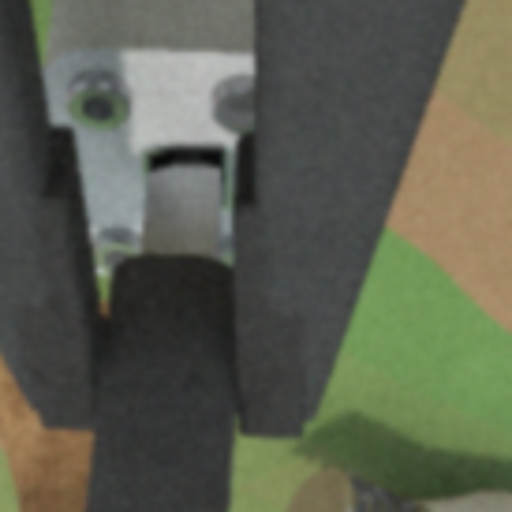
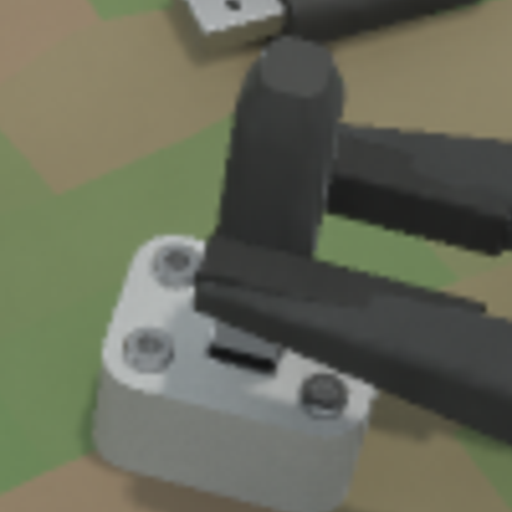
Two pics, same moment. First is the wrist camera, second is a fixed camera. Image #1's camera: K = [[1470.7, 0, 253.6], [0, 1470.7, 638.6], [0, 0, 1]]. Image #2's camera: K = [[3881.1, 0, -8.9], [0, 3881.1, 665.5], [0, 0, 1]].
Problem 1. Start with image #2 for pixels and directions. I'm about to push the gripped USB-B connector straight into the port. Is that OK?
Yes. It's lined up and straight, so slide it straight in.

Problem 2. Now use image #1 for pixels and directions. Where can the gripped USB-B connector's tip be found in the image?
[185, 192]

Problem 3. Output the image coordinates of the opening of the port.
[187, 177]

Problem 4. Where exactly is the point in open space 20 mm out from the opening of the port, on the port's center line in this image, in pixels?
[173, 341]

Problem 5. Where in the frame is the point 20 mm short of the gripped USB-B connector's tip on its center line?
[171, 358]

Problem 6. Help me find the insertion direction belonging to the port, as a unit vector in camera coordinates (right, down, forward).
[0.05, -0.91, 0.41]

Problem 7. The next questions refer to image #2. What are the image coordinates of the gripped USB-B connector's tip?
[250, 330]

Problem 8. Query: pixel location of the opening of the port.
[247, 340]

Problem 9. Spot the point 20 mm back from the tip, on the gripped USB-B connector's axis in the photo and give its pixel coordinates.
[268, 227]

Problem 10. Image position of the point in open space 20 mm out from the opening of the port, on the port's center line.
[265, 238]

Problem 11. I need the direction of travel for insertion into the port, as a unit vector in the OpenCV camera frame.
[-0.05, 0.54, 0.84]

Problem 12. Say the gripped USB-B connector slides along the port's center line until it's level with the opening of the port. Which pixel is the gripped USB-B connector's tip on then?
[248, 340]

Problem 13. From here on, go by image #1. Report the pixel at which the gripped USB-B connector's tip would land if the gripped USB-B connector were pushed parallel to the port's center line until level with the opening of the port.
[187, 176]
